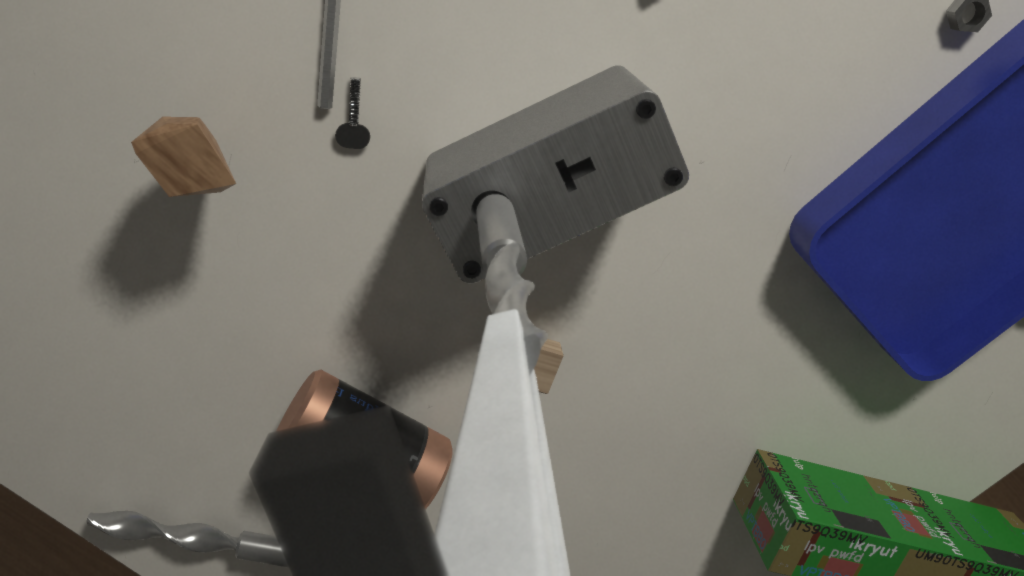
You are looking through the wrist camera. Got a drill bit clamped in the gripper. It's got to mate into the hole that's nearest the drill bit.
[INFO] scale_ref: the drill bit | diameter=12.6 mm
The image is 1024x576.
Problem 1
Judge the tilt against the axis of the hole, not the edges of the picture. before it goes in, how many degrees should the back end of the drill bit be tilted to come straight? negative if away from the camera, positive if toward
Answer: -2°
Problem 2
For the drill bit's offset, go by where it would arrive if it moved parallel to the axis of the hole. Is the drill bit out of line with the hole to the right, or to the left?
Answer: right
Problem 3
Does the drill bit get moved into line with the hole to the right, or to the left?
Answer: left
